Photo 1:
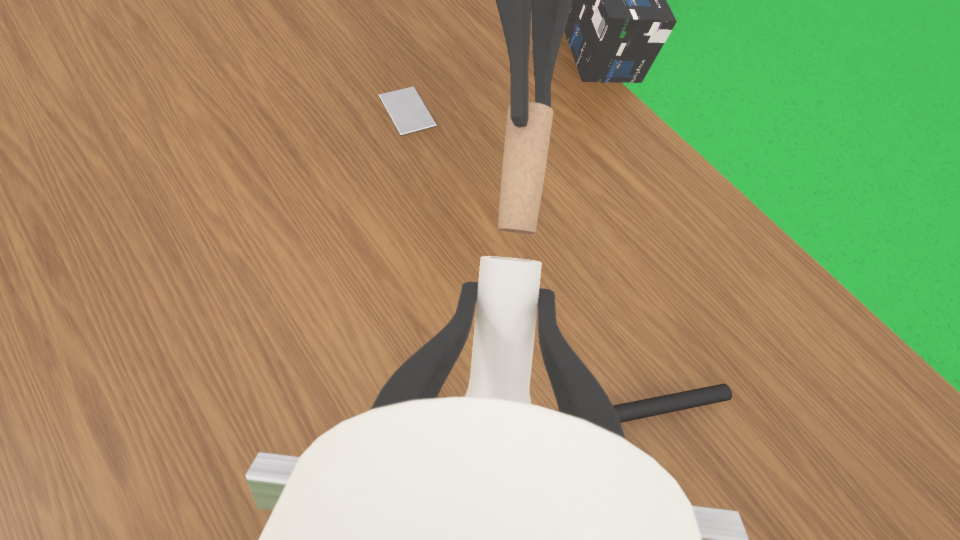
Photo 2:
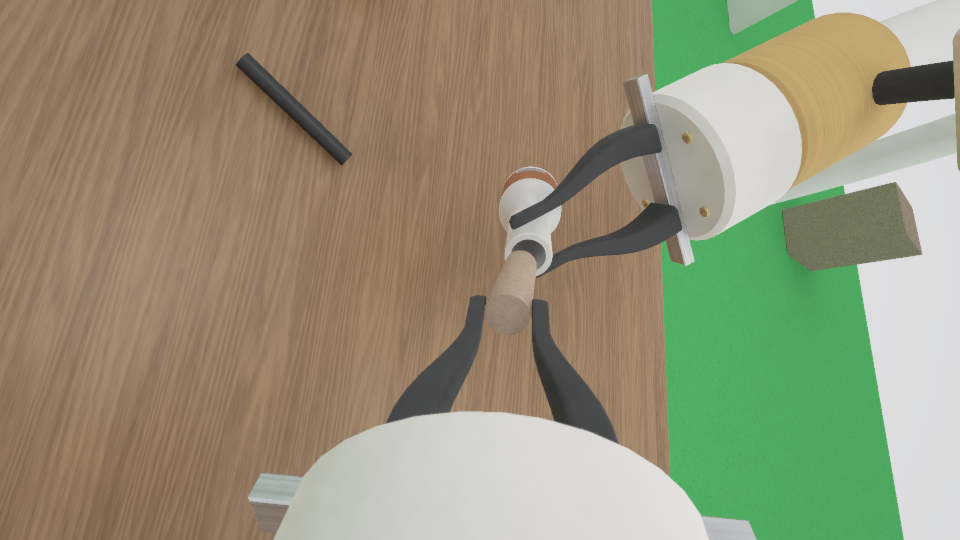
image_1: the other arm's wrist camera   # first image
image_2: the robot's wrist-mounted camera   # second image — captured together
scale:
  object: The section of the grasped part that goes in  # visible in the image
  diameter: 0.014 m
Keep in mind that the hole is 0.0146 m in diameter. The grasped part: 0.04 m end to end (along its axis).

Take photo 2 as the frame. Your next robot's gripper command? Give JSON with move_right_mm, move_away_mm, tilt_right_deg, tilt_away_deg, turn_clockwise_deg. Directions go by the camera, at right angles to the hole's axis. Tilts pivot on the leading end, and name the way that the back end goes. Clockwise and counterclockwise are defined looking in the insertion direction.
{"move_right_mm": 2.8, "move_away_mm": -0.2, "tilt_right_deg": 5, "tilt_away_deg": -1, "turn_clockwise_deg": 0}
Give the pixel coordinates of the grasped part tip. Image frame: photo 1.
(516, 231)
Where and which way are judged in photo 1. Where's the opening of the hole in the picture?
(511, 259)
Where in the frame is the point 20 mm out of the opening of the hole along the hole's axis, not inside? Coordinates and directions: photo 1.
(516, 196)
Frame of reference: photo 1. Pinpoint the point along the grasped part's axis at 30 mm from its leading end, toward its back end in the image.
(527, 139)
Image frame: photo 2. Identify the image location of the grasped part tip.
(520, 264)
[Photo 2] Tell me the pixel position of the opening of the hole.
(528, 256)
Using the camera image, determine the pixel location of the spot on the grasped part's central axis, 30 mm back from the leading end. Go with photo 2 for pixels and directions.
(510, 300)
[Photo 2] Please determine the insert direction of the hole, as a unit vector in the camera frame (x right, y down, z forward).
[0.11, -0.41, 0.91]
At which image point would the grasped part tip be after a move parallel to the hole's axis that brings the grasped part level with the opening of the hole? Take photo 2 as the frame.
(521, 256)
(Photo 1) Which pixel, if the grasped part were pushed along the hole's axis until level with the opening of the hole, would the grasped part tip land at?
(513, 259)
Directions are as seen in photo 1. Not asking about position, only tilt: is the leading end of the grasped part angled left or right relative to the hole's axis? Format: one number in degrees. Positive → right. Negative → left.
-1
